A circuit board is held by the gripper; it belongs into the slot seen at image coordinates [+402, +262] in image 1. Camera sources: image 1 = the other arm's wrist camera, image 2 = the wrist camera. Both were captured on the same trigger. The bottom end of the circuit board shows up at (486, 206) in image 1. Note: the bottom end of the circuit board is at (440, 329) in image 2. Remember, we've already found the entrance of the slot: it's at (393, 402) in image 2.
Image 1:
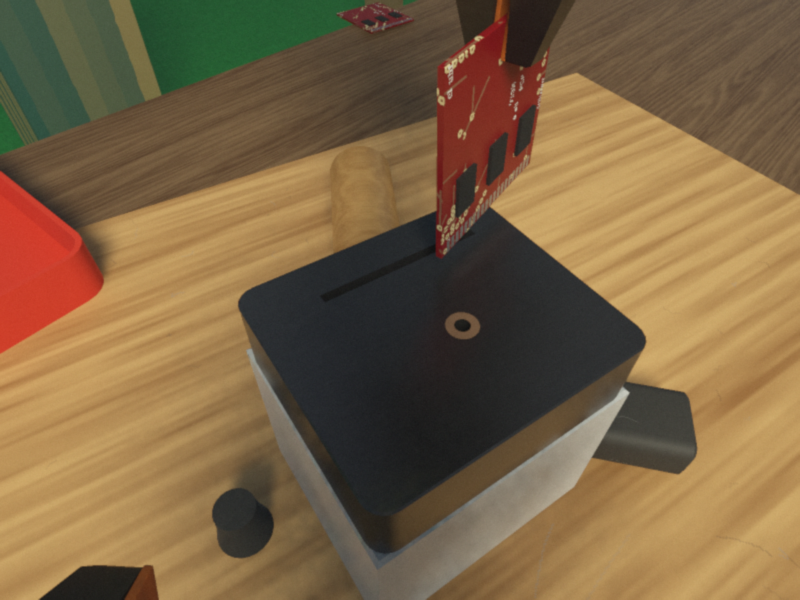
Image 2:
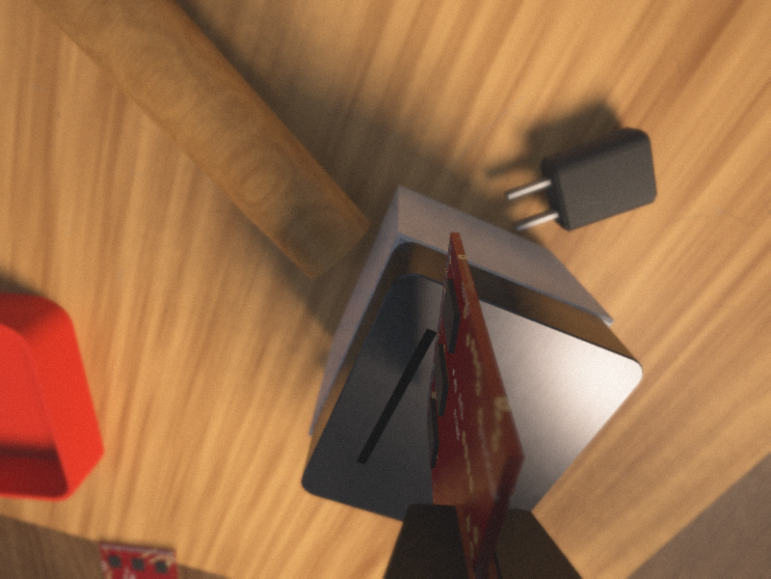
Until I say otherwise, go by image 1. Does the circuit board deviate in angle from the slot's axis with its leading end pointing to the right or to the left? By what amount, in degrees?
Right, 2.6 degrees
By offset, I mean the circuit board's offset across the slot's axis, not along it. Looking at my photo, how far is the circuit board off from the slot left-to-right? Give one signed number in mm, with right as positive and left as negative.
+20 mm
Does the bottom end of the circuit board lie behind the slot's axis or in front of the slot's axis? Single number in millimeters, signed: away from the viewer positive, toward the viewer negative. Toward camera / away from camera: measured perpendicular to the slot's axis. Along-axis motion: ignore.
18
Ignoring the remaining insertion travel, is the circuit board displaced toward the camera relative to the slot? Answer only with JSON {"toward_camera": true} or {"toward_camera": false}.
{"toward_camera": false}
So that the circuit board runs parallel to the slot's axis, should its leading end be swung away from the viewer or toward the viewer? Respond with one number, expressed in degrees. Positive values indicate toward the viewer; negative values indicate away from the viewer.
4.7
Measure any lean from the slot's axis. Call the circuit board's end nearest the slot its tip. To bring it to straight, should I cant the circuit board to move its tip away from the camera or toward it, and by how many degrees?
Tip toward the camera, 4.7°
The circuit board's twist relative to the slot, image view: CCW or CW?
CCW
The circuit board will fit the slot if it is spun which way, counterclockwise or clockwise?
clockwise
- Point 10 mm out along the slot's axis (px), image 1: (402, 232)
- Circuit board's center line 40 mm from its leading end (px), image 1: (501, 61)
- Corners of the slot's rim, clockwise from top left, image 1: (319, 295), (469, 228), (475, 233), (324, 302)
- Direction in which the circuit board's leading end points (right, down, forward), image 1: [0.03, 0.61, 0.79]
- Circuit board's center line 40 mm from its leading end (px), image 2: (465, 512)
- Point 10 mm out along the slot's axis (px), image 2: (392, 431)
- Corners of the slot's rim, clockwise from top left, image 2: (426, 328), (437, 332), (365, 464), (356, 462)
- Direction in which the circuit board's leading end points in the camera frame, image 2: [0.02, -0.51, 0.86]
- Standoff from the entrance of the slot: 6 mm
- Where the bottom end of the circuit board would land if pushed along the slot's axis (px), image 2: (438, 315)
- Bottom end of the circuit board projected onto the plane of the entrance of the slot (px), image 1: (483, 225)
